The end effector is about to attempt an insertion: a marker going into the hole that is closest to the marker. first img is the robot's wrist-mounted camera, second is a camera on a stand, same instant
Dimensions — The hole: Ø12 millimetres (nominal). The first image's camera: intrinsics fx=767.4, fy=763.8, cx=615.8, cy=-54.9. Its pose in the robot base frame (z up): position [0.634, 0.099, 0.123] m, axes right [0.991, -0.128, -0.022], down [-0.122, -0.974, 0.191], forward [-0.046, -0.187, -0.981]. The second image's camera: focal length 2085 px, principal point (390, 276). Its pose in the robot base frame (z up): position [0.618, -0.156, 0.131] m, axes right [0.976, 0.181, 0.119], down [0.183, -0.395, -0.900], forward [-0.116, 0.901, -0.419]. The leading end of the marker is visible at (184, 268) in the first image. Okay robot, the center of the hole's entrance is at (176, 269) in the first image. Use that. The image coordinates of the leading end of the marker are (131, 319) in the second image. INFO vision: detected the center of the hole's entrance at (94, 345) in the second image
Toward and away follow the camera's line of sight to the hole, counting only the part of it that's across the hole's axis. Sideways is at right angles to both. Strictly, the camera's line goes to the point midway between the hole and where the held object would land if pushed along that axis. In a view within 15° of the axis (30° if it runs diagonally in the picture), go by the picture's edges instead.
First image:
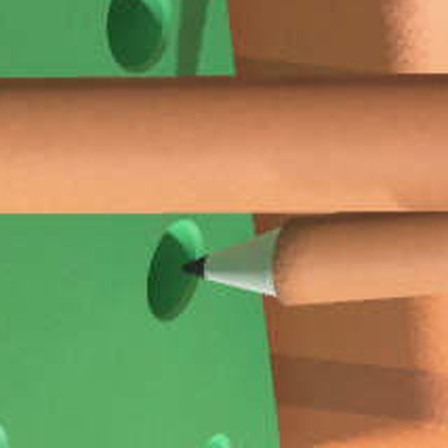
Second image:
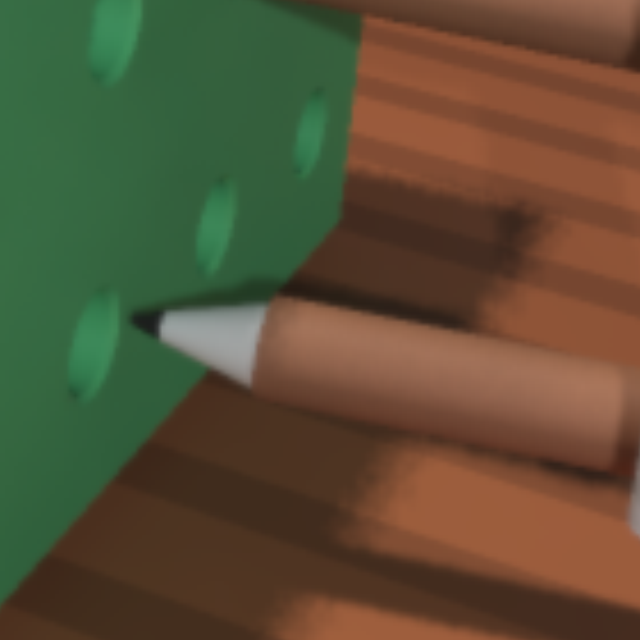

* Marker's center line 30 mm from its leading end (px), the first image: (396, 252)
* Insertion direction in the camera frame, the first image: [-1.00, 0.01, 0.03]
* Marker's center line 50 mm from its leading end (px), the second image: (580, 411)
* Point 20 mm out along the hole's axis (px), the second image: (266, 388)
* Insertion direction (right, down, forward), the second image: [-0.95, -0.23, 0.21]
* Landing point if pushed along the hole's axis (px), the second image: (104, 312)
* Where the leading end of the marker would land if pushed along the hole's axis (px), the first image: (161, 268)

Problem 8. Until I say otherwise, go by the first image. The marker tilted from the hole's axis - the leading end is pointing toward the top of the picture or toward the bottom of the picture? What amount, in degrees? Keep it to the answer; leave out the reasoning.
Down, 4°

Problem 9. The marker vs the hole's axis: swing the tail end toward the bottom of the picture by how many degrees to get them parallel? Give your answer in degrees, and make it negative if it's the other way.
4

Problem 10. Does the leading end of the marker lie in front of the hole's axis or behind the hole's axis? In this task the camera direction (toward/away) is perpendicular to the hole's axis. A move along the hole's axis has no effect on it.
In front

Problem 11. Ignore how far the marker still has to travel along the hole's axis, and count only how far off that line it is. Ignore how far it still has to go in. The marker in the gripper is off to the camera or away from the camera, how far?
To the camera, 4 mm.

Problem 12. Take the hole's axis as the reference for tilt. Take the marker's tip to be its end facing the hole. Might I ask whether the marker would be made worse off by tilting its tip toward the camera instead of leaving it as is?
No

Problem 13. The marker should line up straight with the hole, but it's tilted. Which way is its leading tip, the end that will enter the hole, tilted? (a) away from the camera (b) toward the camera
a

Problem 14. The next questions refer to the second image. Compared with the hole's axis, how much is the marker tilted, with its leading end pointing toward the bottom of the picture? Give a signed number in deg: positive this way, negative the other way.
2

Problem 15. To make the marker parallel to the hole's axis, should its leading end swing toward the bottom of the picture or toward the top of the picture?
Up
